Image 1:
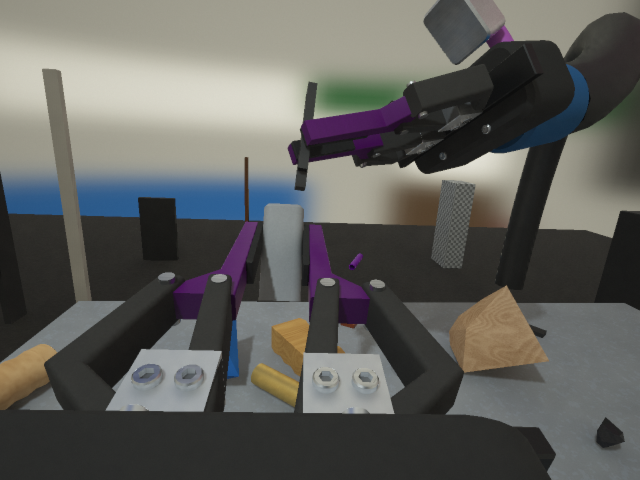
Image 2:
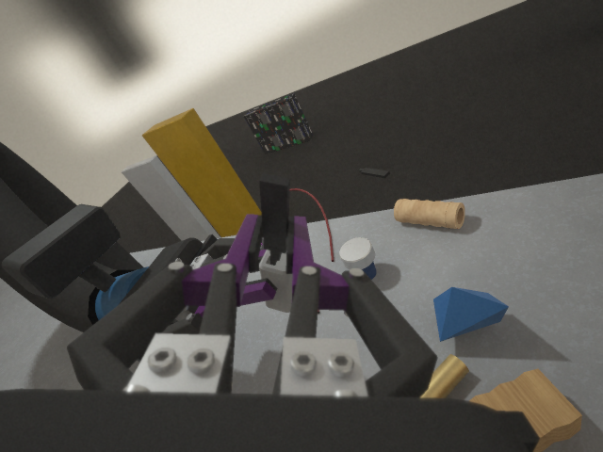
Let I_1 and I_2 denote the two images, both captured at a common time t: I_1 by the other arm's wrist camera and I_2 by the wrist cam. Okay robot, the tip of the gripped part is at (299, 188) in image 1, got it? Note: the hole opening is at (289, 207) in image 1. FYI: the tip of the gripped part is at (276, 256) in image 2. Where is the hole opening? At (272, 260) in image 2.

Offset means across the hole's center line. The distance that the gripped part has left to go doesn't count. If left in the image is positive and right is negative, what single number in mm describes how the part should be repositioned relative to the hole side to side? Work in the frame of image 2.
+2.2 mm

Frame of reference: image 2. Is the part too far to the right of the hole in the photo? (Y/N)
Y

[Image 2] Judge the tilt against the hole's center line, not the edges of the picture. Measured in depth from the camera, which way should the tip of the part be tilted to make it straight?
Toward the camera

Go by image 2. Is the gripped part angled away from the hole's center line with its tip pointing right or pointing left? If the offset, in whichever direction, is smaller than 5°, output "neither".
neither

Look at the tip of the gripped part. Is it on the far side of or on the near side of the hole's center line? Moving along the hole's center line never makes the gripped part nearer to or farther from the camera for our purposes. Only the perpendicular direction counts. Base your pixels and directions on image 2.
Near side

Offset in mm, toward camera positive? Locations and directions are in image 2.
5.7 mm

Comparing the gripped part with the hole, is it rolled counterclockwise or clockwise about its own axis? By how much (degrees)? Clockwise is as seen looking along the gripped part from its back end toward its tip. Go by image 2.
Counterclockwise, 5.2°

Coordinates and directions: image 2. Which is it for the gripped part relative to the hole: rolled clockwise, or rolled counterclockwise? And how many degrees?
Counterclockwise, 5.2°

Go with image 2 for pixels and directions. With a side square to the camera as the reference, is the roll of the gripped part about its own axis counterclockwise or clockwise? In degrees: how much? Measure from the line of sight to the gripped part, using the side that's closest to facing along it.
Can't tell exactly from this view: probably between 38.0° clockwise and 3.0° clockwise. A closer look or another angle would help.
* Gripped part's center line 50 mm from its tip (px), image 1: (310, 94)
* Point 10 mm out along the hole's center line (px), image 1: (290, 185)
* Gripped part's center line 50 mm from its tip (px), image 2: (274, 185)
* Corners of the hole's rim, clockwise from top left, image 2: (269, 255), (278, 258), (275, 265), (265, 263)
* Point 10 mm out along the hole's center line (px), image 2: (270, 248)
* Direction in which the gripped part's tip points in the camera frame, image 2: [-0.05, 0.64, 0.77]
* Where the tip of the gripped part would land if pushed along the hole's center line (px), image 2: (277, 268)
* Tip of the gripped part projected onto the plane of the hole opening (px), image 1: (298, 210)
